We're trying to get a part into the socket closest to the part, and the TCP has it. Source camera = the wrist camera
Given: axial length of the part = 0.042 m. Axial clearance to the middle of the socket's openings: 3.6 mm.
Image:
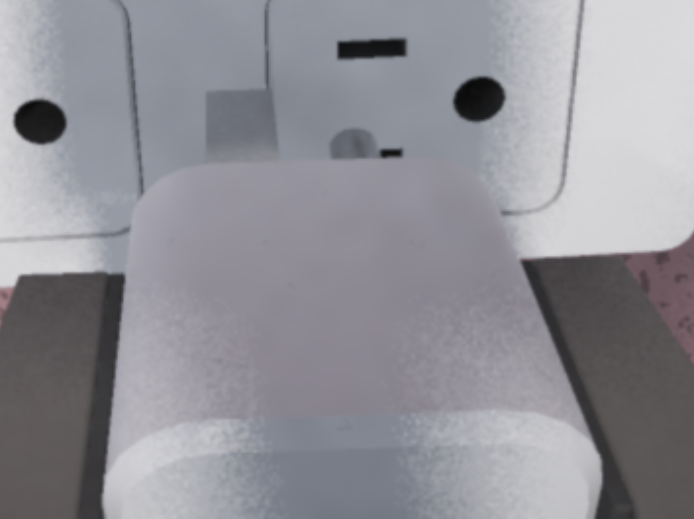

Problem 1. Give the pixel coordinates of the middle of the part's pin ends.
(292, 146)
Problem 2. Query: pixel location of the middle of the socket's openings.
(421, 102)
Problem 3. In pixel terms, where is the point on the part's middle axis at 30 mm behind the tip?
(327, 418)
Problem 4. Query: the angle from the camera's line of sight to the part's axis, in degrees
38 deg
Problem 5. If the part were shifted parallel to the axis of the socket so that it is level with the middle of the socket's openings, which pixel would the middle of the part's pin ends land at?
(288, 126)
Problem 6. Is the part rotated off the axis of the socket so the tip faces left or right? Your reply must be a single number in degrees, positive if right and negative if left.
2
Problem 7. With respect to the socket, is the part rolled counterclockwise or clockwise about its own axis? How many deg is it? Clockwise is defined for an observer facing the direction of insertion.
clockwise, 1 deg
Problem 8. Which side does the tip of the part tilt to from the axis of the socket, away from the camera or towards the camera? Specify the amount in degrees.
towards, 4 deg
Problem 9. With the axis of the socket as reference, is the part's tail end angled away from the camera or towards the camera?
away
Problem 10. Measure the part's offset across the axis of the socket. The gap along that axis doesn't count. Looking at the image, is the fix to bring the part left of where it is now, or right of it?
The fix is to bring it right.
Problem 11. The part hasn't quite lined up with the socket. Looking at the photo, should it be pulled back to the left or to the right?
It should be pulled back to the right.
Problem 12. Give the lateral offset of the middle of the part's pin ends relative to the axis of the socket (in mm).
14 mm
